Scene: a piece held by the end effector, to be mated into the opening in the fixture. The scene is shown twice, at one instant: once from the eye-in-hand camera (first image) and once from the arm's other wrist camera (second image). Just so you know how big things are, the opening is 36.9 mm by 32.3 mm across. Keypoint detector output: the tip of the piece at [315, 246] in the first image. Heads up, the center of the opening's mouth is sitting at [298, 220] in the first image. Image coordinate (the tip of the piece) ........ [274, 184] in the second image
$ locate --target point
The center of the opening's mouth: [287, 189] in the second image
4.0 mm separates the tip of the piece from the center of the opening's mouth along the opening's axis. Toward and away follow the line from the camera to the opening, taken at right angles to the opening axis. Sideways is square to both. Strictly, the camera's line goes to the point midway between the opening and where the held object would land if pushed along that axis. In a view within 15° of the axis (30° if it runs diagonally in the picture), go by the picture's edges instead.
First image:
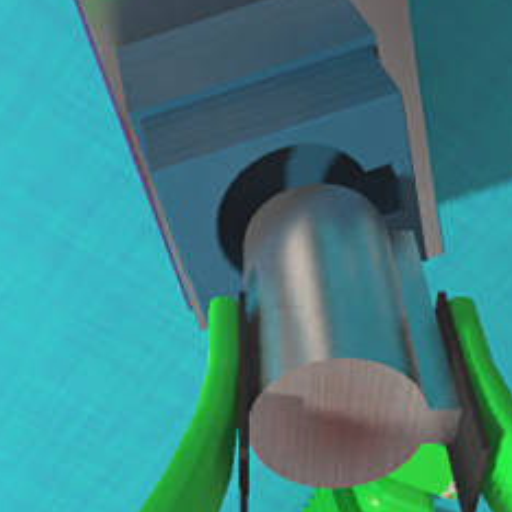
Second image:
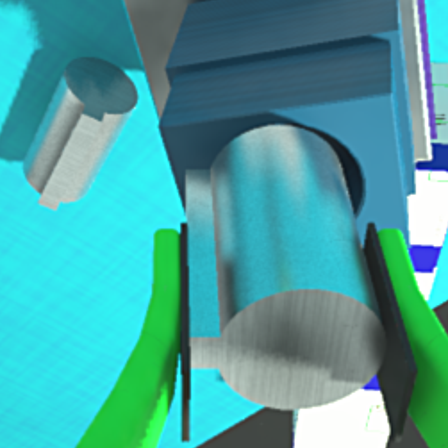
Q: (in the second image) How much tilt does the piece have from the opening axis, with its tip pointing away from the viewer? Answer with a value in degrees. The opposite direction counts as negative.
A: 1
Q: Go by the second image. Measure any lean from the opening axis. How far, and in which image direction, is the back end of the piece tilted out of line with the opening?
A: 9° to the right
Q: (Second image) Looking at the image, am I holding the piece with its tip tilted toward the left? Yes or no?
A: Yes
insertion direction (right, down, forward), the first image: [-0.16, -0.61, 0.77]
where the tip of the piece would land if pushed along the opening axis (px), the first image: [311, 236]
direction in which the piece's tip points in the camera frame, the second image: [0.00, -0.64, 0.77]
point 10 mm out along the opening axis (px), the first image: [310, 247]
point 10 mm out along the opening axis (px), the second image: [284, 217]
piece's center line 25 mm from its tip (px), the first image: [325, 325]
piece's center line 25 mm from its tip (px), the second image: [286, 257]
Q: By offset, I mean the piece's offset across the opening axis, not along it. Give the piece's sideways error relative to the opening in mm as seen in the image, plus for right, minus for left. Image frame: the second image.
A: -2.9 mm
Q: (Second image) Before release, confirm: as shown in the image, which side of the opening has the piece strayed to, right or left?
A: Left
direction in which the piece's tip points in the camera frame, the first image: [0.00, -0.64, 0.77]
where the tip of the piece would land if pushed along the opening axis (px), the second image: [276, 173]
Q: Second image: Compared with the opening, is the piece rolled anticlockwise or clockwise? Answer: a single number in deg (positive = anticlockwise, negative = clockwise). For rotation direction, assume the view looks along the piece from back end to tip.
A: -15
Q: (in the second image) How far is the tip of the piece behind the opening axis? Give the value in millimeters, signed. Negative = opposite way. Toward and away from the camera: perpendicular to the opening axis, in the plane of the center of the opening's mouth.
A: -3.8
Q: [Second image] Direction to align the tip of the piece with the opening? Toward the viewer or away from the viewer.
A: away
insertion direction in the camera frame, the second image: [0.16, -0.65, 0.75]
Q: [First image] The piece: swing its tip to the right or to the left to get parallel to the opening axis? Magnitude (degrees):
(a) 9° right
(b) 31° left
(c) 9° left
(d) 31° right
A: c
